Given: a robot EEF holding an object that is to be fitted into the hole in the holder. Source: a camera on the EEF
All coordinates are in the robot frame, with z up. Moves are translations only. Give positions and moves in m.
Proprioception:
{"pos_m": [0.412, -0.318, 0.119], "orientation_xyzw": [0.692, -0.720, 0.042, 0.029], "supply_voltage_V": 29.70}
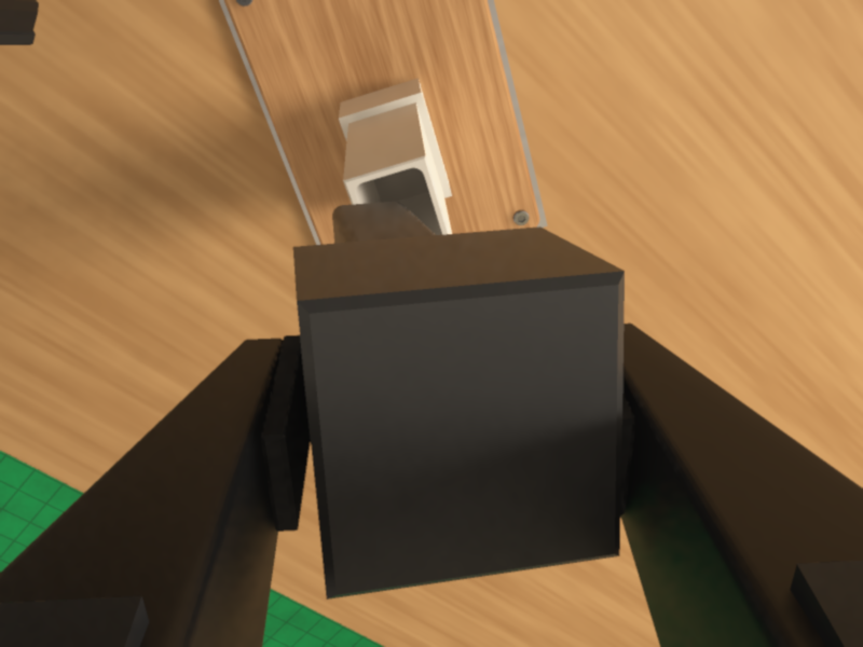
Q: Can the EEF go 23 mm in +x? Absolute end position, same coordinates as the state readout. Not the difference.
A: [0.435, -0.318, 0.119]
